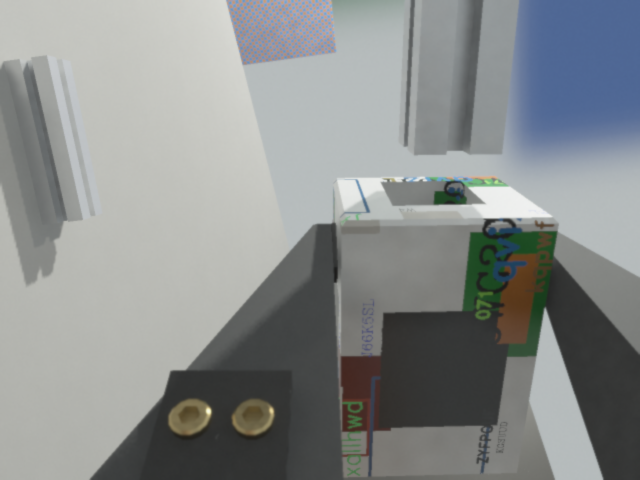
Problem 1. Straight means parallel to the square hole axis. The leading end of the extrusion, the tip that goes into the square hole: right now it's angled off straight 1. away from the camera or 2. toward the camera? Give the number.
2
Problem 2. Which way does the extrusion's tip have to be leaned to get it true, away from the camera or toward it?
Away
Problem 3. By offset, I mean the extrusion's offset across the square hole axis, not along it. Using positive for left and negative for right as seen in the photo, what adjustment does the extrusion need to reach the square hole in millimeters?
+3.2 mm
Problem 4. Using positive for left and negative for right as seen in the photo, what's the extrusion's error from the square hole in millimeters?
-3.2 mm
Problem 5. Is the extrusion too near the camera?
No
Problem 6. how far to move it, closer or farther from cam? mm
closer, 5.2 mm
